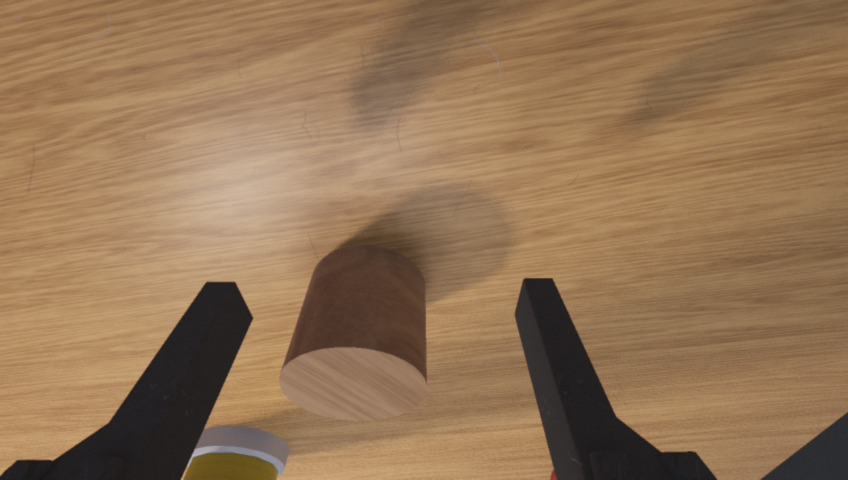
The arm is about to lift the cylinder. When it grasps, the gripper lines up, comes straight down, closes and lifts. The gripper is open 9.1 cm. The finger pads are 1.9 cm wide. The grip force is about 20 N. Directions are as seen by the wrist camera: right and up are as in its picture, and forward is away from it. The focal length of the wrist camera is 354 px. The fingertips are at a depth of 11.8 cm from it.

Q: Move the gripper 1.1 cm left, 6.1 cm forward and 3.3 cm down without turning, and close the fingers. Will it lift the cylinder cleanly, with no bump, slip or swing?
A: Yes

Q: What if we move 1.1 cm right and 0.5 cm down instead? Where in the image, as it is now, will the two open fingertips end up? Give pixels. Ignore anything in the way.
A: (276, 317) and (550, 313)

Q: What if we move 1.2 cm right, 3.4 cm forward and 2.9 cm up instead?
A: (313, 219) and (526, 217)

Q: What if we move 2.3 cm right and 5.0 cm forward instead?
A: (347, 282) and (539, 280)

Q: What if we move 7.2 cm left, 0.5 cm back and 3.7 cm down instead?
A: (10, 419) and (296, 415)
